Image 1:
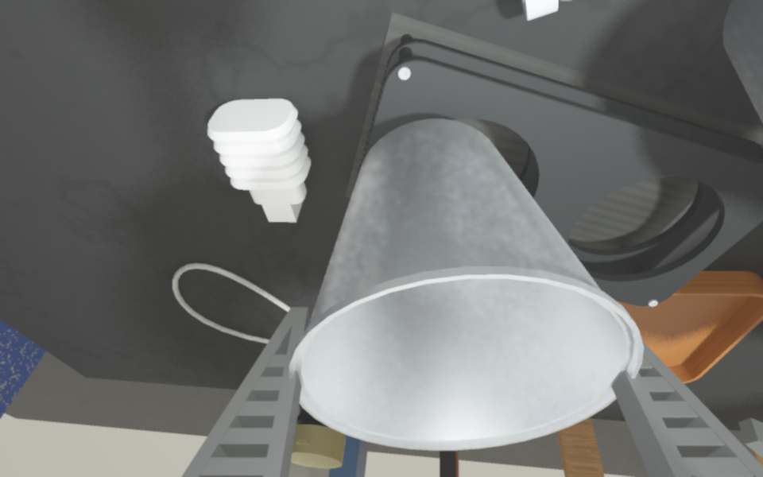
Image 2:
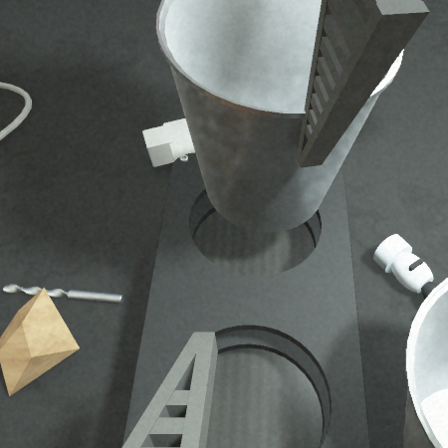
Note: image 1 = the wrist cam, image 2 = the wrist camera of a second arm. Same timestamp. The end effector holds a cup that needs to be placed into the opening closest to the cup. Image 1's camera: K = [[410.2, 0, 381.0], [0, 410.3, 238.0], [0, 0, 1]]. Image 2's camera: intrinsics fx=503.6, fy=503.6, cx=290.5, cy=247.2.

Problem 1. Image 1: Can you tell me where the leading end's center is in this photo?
[429, 184]

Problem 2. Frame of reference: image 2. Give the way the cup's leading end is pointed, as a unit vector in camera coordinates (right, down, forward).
[-0.11, 0.52, 0.85]

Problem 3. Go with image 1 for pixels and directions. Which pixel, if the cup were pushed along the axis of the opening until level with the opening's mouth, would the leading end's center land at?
[429, 171]

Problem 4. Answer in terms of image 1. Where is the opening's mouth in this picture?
[461, 187]

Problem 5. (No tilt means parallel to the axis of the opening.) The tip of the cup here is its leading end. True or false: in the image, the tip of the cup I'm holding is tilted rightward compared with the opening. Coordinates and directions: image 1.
False

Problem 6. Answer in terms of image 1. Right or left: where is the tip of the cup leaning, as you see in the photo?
left

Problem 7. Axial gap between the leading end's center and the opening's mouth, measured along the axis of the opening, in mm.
9.1 mm

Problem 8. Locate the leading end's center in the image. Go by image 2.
[265, 183]

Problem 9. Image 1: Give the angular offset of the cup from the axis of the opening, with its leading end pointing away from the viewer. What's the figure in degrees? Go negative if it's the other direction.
-1

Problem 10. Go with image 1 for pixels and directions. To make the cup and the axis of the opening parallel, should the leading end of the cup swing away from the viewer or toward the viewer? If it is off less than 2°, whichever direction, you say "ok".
ok

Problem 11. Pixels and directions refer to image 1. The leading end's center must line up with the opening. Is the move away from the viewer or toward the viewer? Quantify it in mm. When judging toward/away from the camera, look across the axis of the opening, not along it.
9.4 mm away

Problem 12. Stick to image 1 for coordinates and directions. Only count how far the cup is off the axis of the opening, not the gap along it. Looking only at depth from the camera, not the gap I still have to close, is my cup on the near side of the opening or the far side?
It's on the near side.

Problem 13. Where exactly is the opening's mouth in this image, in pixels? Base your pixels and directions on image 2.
[256, 220]

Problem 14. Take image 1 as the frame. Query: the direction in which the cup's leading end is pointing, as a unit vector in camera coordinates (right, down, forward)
[0.00, -0.69, 0.73]

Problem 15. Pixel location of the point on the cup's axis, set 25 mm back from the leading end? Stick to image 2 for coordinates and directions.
[269, 145]

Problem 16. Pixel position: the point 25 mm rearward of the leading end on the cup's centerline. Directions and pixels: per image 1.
[436, 228]

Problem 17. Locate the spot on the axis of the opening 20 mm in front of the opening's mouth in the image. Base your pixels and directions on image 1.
[465, 219]

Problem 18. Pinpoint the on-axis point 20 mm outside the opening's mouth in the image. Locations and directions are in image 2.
[258, 191]

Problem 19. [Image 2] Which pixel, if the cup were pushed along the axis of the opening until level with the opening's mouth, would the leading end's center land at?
[264, 196]
